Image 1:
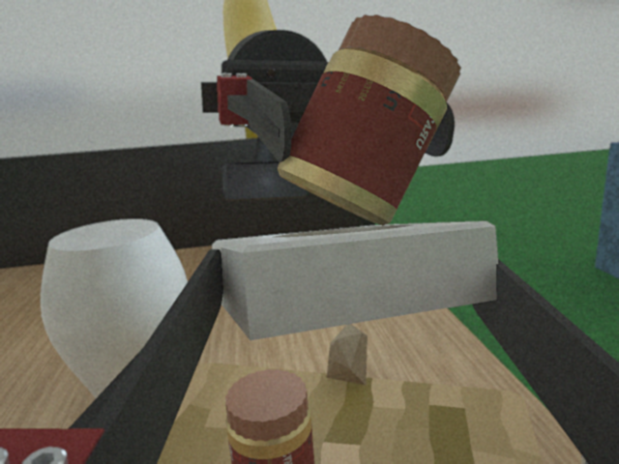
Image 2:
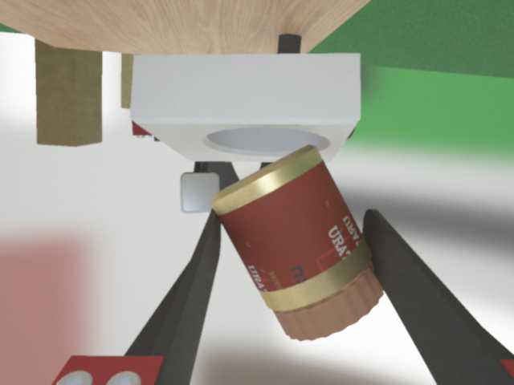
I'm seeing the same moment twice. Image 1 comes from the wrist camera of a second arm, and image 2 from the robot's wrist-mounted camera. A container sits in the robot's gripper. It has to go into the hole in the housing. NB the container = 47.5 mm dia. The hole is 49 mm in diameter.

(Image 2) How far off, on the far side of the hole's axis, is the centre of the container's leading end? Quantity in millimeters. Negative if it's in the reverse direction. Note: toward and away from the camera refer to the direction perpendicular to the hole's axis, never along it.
-4.9
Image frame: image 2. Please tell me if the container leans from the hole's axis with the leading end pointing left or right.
left
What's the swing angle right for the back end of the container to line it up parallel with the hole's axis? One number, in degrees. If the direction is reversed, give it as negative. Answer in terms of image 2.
-30
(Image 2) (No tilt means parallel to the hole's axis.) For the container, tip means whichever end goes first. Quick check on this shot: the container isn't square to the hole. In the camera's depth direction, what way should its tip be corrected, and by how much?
Away from the camera, 10°
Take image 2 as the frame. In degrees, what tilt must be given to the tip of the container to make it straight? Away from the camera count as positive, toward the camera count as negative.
+10°
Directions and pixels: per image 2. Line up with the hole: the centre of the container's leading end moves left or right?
right
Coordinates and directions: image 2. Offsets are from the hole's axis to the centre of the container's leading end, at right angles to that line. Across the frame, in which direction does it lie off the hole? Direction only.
left
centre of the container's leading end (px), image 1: (330,200)
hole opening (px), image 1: (342,230)
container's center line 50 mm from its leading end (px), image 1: (389,81)
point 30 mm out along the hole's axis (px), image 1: (335,150)
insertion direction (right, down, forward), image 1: [0.09, 1.00, 0.01]
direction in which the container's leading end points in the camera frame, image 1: [-0.44, 0.90, 0.04]
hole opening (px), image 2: (265,144)
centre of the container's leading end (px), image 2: (260,170)
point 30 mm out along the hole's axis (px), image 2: (264,216)
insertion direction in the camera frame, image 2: [0.03, -0.99, 0.11]
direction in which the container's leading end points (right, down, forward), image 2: [-0.47, -0.88, -0.06]
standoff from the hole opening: 11.7 mm
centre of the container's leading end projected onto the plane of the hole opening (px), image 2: (261,141)
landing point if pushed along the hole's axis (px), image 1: (333,231)
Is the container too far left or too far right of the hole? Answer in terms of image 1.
left
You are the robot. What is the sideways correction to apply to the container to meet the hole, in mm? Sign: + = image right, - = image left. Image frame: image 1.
+3.3 mm
